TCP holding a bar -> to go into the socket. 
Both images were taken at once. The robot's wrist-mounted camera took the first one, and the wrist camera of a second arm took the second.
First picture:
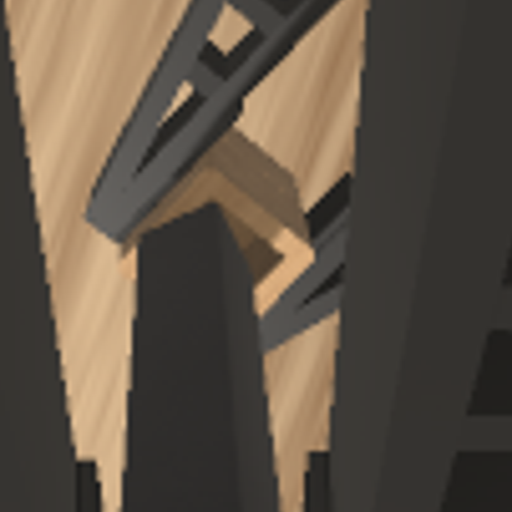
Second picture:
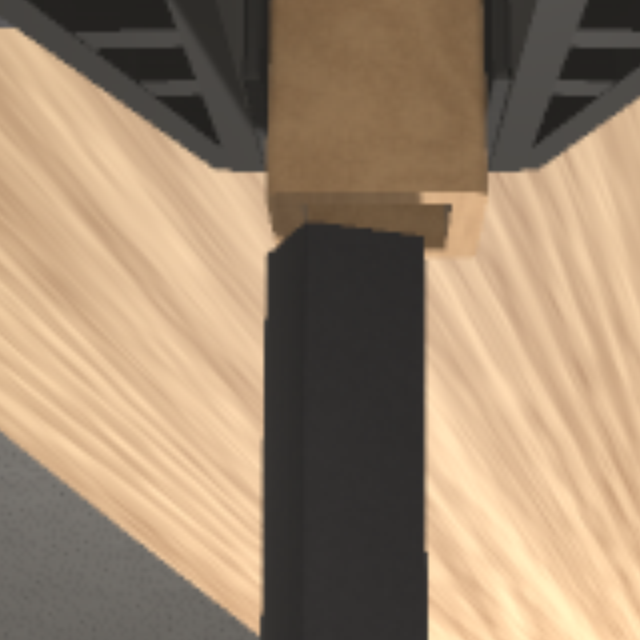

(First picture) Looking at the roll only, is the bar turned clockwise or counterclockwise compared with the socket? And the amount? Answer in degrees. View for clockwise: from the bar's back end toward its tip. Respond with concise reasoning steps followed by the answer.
Across its tip, its midline runs from (155, 272) to (235, 236)
Matched to the socket, that would run from (166, 285) to (224, 223)
So it's rolled about 23° clockwise
Answer: Clockwise, 23°

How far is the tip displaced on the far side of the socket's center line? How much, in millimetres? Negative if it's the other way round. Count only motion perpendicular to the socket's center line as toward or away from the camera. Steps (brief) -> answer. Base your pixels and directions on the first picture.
The first picture: tip at (195, 254), socket at (216, 261)
The second picture: tip at (344, 246), socket at (376, 227)
Let g be the gap along the axis, d the offset away from the first picture's camera, and s the offset to the right in the first picture
s ≈ -2.3 mm
In the first picture it looks -0.9 mm out along the axis: 0.28 g + 0.96 d + 0.02 s = -0.9
In the second picture it looks 1.5 mm out along the axis: 0.95 g + 0.23 d - 0.22 s = 1.5
Solving: g = 1.4 mm, d = -1.3 mm
Answer: -1.3

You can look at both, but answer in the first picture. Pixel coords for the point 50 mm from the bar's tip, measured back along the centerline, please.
(200, 409)

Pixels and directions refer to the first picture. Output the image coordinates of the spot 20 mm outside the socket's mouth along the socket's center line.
(219, 314)

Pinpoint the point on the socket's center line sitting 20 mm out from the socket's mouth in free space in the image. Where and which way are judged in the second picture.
(376, 478)

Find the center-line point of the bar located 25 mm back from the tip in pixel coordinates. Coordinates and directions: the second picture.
(342, 563)

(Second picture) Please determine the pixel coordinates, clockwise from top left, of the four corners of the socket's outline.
(301, 204), (452, 204), (445, 249), (308, 249)

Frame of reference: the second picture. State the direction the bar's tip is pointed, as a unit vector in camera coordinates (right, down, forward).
[0.00, -0.98, 0.20]

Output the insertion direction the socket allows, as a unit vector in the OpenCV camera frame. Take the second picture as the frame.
[0.00, -0.98, 0.20]

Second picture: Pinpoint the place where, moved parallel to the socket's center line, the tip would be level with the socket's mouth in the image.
(344, 230)

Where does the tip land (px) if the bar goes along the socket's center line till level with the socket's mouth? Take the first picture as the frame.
(195, 251)
